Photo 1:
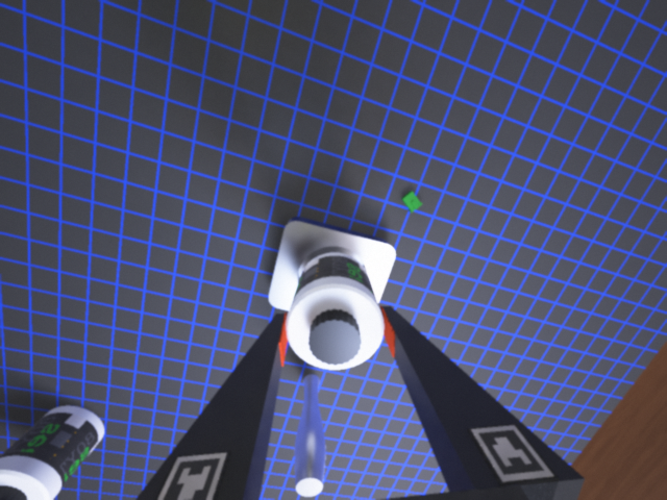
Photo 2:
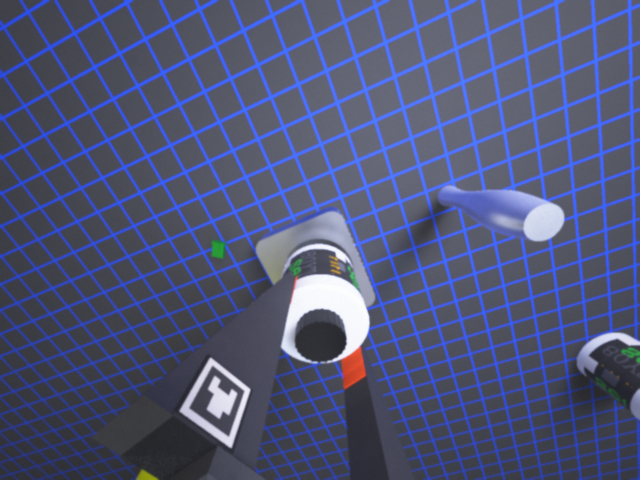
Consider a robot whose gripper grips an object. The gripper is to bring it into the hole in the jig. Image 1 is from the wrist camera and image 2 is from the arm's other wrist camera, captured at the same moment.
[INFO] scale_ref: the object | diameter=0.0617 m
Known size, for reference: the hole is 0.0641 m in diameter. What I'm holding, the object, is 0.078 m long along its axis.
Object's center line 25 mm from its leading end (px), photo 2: (319, 292)
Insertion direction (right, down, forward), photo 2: [0.02, -0.31, 0.95]
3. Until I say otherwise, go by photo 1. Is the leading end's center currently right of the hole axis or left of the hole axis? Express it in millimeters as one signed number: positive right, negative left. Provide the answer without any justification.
1
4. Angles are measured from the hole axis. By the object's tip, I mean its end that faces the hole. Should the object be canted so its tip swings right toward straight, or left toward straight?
Left
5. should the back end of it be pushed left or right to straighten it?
right
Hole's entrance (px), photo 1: (332, 280)
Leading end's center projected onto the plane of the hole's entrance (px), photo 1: (333, 280)
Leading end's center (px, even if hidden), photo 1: (334, 285)
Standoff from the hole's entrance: 11 mm
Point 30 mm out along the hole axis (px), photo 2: (317, 288)
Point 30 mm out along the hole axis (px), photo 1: (335, 295)
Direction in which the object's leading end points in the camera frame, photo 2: [-0.03, -0.36, 0.93]
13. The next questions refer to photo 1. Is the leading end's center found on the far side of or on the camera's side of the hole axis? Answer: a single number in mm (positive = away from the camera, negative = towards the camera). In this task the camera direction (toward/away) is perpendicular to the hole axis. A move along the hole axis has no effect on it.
1
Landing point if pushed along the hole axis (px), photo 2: (318, 270)
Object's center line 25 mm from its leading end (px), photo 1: (334, 299)
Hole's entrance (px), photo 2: (318, 271)
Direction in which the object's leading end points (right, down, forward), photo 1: [0.00, -0.29, 0.96]
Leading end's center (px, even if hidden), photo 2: (318, 276)
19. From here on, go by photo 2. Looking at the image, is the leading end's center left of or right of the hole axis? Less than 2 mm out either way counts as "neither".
neither
